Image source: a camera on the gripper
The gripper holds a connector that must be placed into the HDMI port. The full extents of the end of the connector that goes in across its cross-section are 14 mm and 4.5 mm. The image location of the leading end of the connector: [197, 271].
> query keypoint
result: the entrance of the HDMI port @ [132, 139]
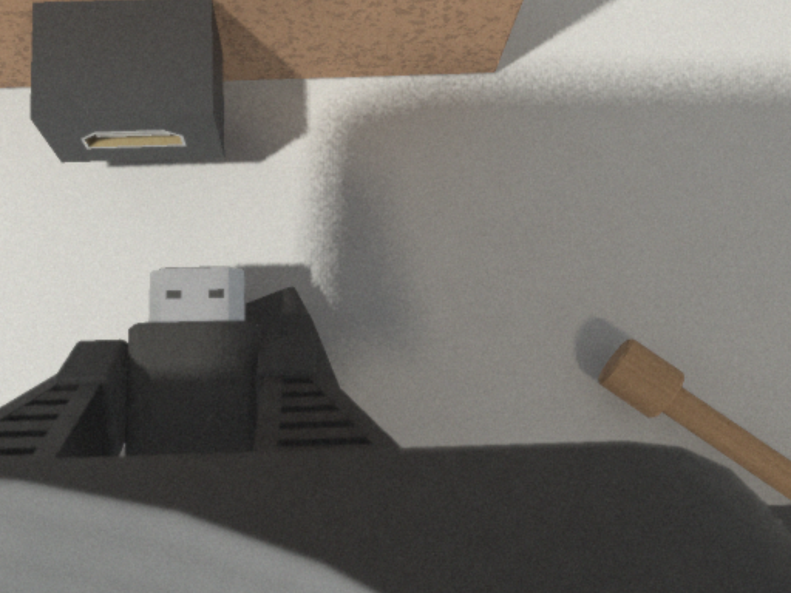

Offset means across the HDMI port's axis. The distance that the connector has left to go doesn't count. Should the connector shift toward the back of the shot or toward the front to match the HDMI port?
Toward the back

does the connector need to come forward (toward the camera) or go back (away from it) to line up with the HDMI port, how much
back, 1.5 mm

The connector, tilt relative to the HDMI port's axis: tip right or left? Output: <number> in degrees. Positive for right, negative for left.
1

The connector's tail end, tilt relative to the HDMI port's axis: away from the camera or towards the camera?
Towards

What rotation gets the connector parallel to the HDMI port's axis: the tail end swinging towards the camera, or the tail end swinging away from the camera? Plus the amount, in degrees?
Away, 4°
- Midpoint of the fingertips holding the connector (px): [198, 376]
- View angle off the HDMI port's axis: 67°
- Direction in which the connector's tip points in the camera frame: [-0.02, -0.97, 0.24]
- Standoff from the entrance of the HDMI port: 21.1 mm
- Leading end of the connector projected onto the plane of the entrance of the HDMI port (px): [196, 137]
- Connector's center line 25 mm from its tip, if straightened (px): [198, 439]
